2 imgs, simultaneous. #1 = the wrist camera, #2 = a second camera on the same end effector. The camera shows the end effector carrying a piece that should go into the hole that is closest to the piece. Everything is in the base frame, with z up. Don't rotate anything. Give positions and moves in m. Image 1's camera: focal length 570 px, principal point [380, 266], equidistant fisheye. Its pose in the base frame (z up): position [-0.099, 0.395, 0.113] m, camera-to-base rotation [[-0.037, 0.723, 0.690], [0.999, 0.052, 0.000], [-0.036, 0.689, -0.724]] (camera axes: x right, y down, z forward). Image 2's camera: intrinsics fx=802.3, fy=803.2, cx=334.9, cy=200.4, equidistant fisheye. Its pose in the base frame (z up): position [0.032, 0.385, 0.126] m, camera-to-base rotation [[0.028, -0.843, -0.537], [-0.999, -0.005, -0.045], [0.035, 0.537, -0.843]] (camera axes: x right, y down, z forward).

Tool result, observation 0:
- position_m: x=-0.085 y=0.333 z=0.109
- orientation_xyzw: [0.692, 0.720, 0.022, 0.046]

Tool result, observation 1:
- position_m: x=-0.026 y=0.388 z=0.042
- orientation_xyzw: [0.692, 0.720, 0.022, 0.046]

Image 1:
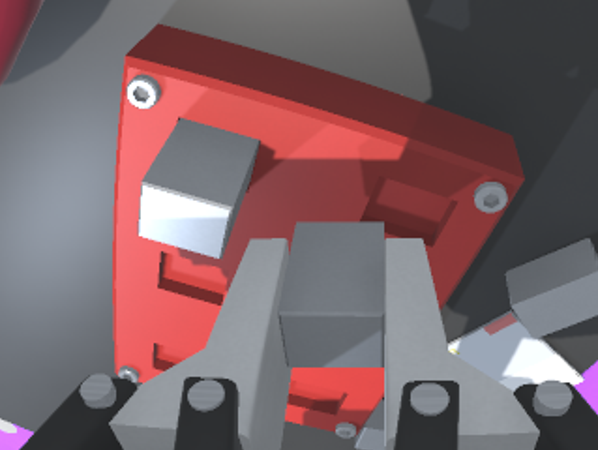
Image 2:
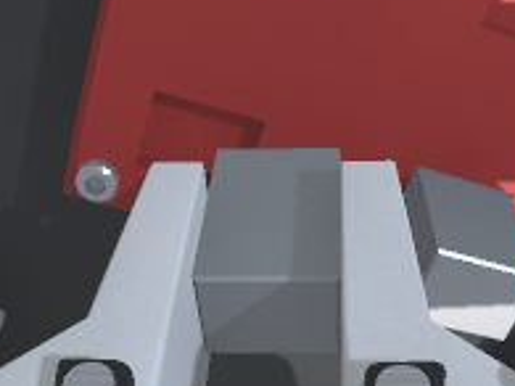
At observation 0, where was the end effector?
x=-0.085 y=0.333 z=0.109
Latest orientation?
[0.692, 0.720, 0.022, 0.046]
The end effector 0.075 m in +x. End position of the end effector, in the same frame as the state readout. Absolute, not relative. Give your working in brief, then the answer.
Now at x=-0.026 y=0.388 z=0.042
Move by x=0.075 y=0.000 z=0.000
x: -0.026 + 0.075 = 0.049
y: 0.388 + 0.000 = 0.388
z: 0.042 + 0.000 = 0.042
Answer: x=0.049 y=0.388 z=0.042
